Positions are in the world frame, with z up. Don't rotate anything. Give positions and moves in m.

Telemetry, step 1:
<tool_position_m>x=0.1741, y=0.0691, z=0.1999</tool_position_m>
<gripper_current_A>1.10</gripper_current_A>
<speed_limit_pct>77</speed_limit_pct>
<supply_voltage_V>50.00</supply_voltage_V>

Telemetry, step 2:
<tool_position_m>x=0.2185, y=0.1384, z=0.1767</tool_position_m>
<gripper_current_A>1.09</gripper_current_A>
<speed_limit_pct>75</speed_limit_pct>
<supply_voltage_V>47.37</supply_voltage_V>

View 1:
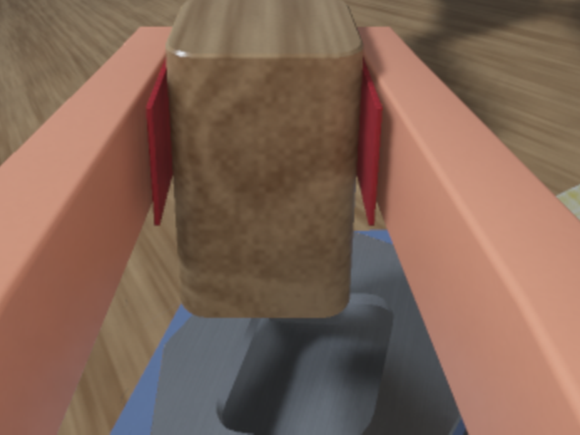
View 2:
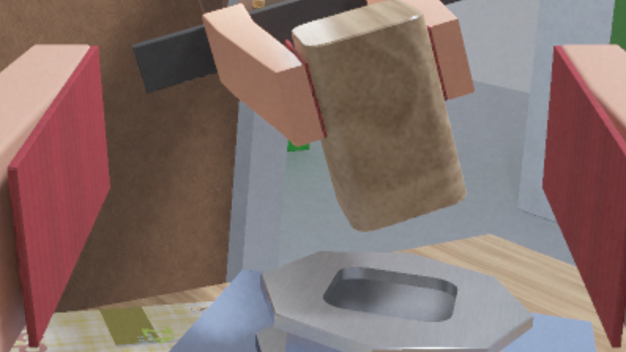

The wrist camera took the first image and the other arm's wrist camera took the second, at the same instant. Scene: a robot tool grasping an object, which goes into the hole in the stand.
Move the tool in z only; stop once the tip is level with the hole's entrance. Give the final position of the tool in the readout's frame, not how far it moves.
x=0.2185, y=0.1384, z=0.1477
